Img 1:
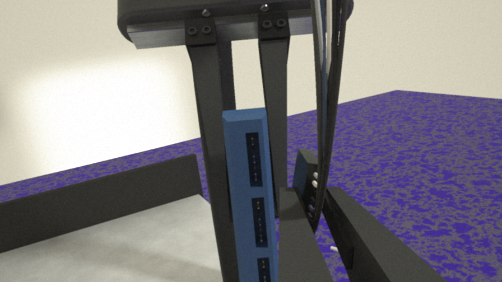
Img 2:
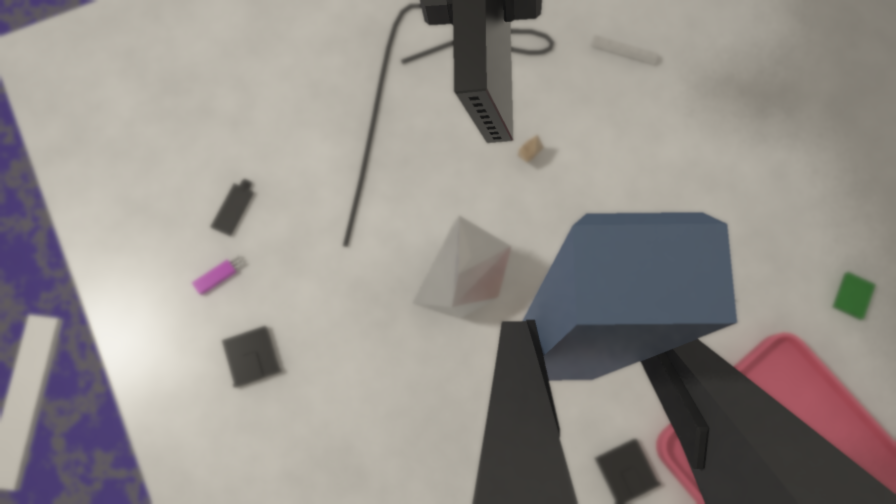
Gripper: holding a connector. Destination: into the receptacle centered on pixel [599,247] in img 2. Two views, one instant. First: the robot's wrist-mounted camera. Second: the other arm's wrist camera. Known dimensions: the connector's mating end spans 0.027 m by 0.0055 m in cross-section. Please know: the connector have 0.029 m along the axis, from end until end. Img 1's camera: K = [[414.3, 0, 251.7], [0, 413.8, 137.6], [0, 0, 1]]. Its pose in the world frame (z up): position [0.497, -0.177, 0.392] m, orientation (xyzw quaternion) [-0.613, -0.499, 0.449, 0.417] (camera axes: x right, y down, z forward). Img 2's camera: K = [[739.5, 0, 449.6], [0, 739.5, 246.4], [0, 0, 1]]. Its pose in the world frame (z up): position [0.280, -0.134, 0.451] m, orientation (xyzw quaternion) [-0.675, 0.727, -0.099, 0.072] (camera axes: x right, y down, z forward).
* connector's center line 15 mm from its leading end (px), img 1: (304, 190)
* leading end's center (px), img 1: (299, 179)
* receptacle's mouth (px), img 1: (254, 160)
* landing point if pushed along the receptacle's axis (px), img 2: (489, 252)

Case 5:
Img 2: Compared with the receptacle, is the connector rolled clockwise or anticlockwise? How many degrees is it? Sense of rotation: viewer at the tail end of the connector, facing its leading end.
12.9° clockwise
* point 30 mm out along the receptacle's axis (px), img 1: (256, 182)
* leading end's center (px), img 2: (486, 119)

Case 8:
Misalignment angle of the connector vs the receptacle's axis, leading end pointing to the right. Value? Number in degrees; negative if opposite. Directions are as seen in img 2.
-0.3
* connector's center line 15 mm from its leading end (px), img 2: (485, 41)
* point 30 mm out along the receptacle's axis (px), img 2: (589, 81)

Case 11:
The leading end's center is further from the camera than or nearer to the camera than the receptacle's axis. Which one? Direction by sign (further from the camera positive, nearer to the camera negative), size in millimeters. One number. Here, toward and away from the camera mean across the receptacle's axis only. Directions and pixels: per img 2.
0.6

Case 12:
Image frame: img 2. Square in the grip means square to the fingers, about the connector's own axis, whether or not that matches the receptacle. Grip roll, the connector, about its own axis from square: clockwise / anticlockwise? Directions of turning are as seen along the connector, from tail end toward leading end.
clockwise
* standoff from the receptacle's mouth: 24.2 mm
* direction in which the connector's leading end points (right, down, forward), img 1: [-0.02, -0.18, 0.98]
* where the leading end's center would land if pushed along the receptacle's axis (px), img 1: (292, 162)

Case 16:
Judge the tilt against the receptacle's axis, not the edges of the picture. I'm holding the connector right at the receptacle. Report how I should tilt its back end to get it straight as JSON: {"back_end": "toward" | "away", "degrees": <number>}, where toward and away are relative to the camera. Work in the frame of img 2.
{"back_end": "away", "degrees": 3.7}

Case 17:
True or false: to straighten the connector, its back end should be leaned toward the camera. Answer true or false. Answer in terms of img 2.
false
